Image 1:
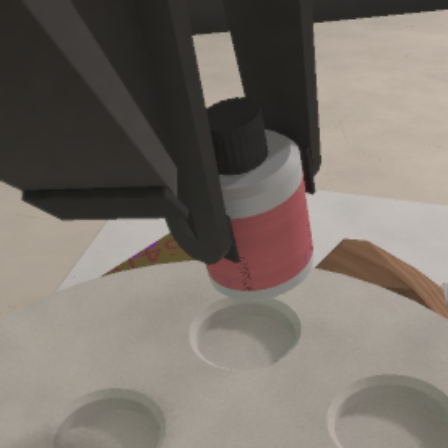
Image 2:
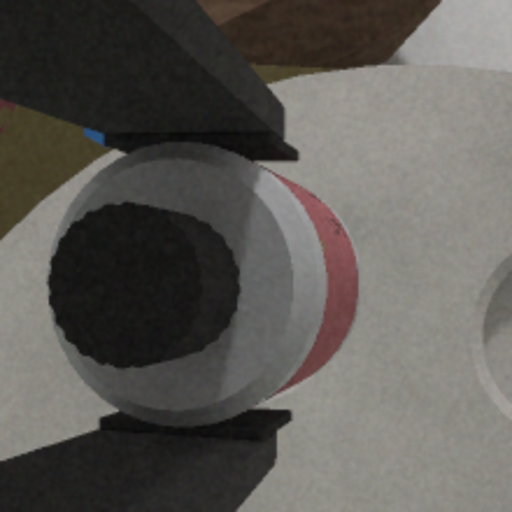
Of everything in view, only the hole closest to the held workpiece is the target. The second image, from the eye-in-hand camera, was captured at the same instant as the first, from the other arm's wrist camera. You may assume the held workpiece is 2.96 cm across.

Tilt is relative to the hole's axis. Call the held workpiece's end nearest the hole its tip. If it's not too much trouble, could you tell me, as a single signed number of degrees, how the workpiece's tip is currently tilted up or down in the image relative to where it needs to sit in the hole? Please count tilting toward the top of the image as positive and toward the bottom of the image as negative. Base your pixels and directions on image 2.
+5°

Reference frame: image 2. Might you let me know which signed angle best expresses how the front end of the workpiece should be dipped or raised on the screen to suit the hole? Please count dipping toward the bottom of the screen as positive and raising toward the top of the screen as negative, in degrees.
+5°

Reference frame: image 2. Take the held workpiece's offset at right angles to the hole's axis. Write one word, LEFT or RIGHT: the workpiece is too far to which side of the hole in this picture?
RIGHT

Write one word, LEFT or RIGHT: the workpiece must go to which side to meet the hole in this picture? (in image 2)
LEFT

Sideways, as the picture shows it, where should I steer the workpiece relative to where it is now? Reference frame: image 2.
Further left

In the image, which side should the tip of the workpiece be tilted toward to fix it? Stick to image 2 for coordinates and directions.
Left

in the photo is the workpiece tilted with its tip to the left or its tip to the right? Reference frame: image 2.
right
